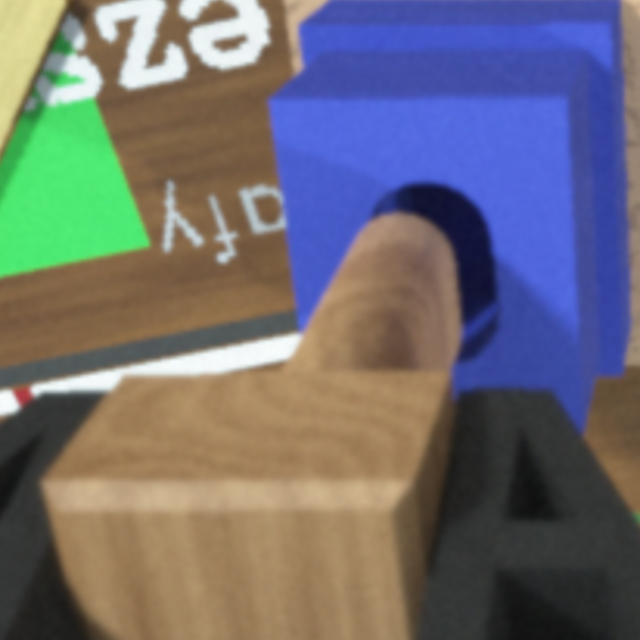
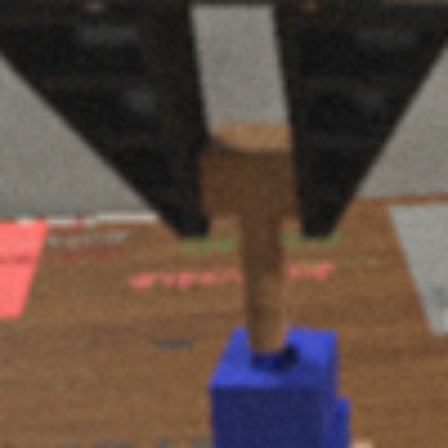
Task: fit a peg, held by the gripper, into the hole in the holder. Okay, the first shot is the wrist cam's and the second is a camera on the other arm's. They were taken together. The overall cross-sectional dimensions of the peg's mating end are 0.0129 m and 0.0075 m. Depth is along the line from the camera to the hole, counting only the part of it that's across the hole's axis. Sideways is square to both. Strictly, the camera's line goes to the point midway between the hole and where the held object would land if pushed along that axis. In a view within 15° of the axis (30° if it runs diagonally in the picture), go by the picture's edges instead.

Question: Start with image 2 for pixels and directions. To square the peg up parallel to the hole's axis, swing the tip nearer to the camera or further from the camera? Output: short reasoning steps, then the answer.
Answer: If it were straight, the peg would be seen about 66° from end-on
It's seen about 63° from end-on
Its rear end leans 66 - 63 = 3° nearer to the camera, so its tip points further from the camera
Answer: Nearer
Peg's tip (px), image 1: [407, 296]
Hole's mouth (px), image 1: [433, 276]
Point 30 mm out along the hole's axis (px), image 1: [346, 446]
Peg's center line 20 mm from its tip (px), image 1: [350, 423]
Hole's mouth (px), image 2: [275, 356]
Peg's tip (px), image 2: [268, 338]
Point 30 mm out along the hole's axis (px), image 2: [267, 219]
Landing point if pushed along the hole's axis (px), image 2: [269, 356]
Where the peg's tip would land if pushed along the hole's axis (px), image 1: [417, 277]
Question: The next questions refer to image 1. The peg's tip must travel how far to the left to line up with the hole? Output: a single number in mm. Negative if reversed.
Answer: -1.0
